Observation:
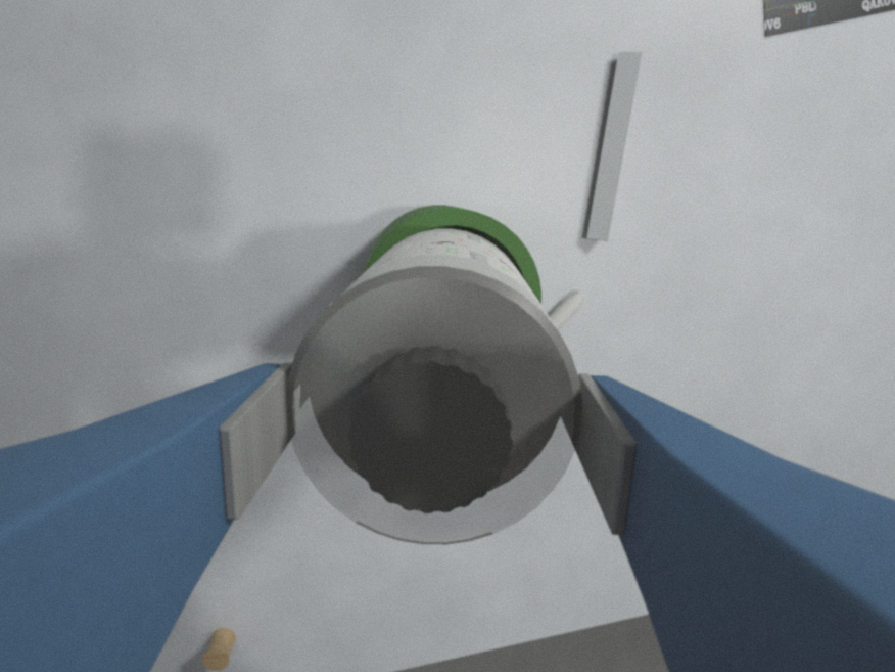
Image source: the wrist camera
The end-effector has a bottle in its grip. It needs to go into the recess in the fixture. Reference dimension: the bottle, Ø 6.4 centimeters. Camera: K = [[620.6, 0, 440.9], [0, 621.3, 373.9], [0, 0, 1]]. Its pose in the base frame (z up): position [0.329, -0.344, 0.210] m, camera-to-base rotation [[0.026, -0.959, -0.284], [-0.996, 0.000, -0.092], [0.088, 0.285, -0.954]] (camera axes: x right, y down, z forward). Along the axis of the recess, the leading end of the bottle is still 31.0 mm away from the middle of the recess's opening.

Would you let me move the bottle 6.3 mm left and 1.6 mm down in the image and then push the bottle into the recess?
No. That move goes the wrong way. Swing the bottle's back end 7° right, pivoting on its leading end. Move the bottle 6.3 mm right and 1.6 mm down in the image. Then push it straight in.
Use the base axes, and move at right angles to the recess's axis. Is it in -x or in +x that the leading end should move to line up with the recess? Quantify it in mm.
-x, 1.5 mm
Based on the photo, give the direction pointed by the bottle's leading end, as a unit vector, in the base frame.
[0.01, -0.12, -0.99]
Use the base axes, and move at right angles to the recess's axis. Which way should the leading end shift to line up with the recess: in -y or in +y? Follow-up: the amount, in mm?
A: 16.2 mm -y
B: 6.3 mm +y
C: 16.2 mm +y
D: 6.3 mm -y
D
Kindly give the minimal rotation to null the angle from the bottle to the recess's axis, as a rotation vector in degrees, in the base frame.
[7, 0, 0]
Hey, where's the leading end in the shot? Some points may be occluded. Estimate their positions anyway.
[444, 313]
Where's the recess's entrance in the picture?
[452, 303]
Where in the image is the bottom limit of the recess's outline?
[451, 375]
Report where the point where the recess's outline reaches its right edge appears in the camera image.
[526, 301]
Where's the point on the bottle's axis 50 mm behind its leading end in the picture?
[441, 345]
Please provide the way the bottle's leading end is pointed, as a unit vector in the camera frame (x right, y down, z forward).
[0.03, -0.29, 0.96]
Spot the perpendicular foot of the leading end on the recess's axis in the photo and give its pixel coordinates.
[460, 317]
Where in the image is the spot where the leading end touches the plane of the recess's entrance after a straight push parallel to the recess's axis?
[437, 299]
